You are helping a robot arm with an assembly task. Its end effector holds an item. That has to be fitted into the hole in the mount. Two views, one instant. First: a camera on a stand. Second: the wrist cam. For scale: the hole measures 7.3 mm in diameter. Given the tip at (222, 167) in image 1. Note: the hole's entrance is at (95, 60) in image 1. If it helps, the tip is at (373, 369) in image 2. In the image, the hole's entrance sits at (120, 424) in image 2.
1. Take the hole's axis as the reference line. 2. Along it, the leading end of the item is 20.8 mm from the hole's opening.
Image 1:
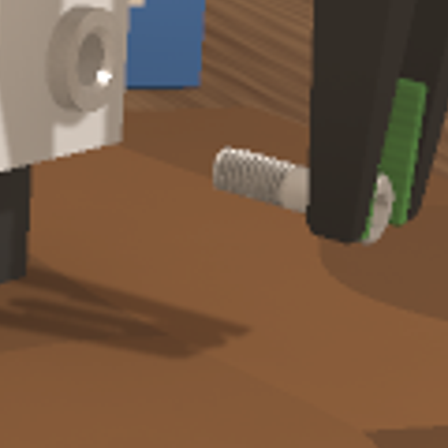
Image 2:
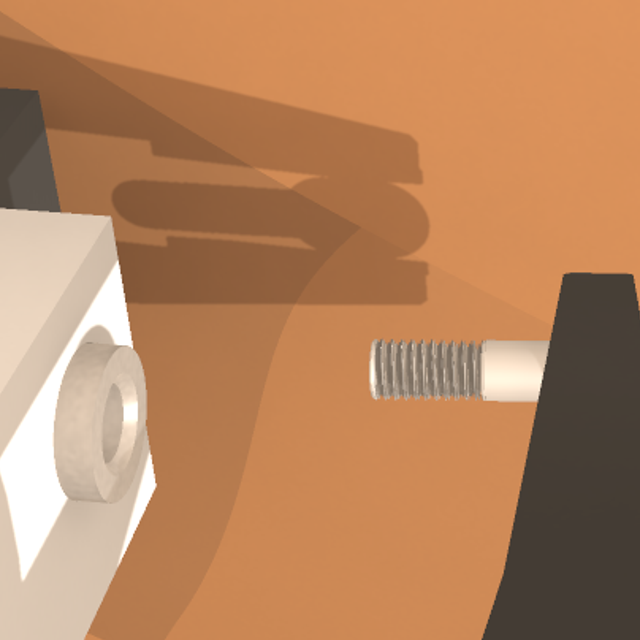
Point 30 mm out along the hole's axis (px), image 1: (289, 90)
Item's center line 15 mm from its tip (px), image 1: (322, 195)
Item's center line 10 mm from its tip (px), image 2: (477, 370)
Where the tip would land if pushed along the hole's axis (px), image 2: (159, 352)
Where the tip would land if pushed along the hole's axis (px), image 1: (89, 144)

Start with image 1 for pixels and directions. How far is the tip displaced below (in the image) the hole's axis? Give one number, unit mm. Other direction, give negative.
11

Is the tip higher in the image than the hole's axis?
No

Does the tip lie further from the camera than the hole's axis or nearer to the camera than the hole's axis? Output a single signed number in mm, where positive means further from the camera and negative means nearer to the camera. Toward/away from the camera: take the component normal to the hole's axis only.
2

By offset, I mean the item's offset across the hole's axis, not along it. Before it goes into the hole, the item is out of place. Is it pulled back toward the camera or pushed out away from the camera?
Pushed out

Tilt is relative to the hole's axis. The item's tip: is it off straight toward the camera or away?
Toward, by 2°.

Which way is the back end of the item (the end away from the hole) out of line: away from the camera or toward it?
Away from the camera

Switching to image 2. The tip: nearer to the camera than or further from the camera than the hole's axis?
Further
